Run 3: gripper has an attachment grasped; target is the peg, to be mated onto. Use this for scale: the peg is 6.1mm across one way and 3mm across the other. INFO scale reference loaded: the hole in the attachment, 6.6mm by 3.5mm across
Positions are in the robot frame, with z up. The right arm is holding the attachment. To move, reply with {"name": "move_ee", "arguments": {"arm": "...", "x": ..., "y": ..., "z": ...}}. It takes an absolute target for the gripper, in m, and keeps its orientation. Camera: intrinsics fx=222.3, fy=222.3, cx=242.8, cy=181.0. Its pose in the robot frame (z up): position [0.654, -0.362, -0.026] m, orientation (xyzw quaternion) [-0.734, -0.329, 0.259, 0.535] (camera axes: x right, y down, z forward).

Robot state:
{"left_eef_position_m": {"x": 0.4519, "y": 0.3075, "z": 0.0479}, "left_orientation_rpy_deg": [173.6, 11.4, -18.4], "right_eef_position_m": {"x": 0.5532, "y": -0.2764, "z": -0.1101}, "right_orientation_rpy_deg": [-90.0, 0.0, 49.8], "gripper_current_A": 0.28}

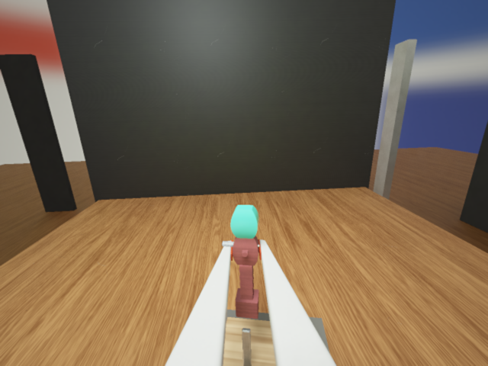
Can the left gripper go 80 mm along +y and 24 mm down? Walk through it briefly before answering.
Now at {"x": 0.4519, "y": 0.3075, "z": 0.0479}
Move by {"x": 0.0000, "y": 0.0800, "z": -0.0240}
x: 0.4519 + 0.0000 = 0.4519
y: 0.3075 + 0.0800 = 0.3875
z: 0.0479 - 0.0240 = 0.0239
So: {"name": "move_ee", "arguments": {"arm": "left", "x": 0.4519, "y": 0.3875, "z": 0.0239}}
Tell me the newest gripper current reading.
0.28 A
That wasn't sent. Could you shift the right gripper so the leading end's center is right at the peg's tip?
{"name": "move_ee", "arguments": {"arm": "right", "x": 0.5560, "y": -0.2807, "z": -0.1214}}
